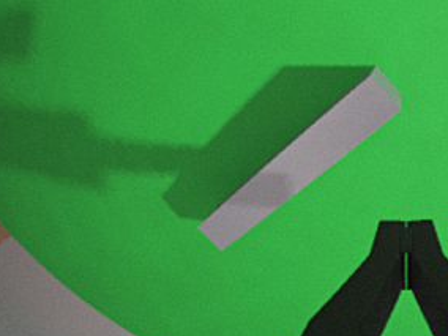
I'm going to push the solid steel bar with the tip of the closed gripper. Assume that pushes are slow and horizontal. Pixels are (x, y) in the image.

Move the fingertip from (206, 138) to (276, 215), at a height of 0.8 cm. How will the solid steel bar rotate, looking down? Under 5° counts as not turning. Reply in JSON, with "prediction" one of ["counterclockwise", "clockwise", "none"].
{"prediction": "counterclockwise"}
